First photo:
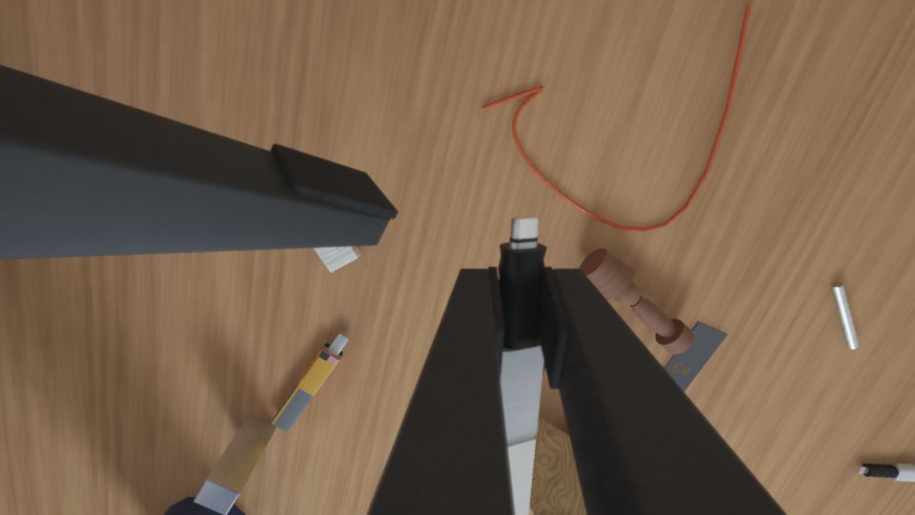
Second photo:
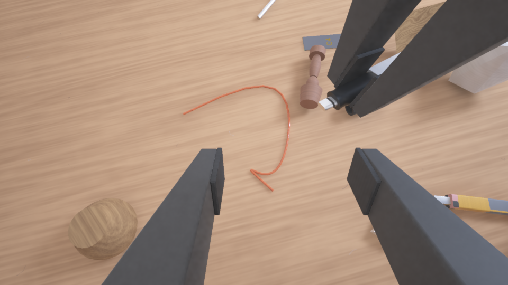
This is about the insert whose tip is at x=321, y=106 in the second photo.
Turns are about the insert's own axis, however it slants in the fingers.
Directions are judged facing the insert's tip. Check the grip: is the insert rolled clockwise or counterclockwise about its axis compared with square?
counterclockwise
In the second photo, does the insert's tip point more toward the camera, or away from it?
toward
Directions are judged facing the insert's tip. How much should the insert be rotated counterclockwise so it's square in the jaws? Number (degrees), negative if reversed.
-23
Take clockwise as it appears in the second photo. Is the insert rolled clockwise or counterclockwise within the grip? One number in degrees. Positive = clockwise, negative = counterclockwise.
-23
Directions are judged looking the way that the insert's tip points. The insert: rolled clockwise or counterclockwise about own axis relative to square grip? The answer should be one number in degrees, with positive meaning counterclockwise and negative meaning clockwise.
-23
